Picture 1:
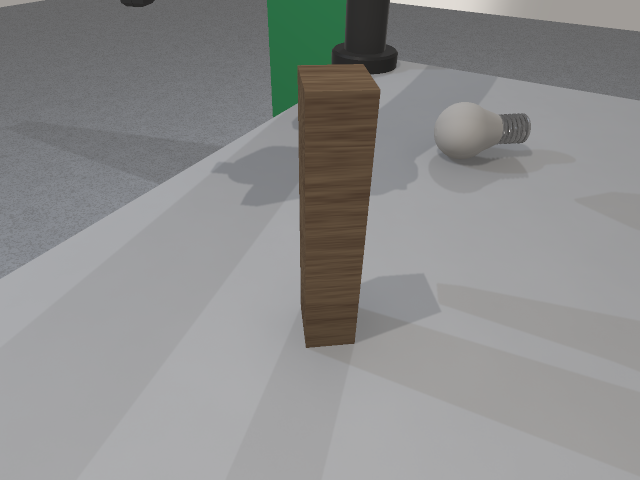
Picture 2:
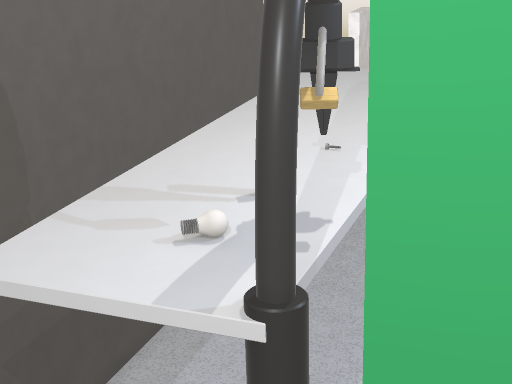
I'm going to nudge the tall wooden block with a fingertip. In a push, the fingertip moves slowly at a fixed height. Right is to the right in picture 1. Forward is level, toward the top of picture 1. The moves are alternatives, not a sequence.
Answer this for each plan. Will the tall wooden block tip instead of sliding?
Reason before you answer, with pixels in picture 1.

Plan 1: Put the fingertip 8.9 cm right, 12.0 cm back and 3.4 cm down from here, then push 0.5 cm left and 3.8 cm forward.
Center of mass: (330, 226)
Path: (320, 196) to (308, 144)
The push is 10.2 cm up, and the edge of the base is 1.6 cm past the center of mass.
Tipping takes table friction over about 0.2, and most tables have more.
Answer: Yes.

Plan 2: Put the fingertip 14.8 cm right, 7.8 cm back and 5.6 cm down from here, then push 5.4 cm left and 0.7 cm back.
Center of mass: (330, 226)
Path: (454, 191) to (331, 197)
The push is 8.0 cm up, and the edge of the base is 1.3 cm past the center of mass.
Tipping takes table friction over about 0.2, and most tables have more.
Answer: Yes.
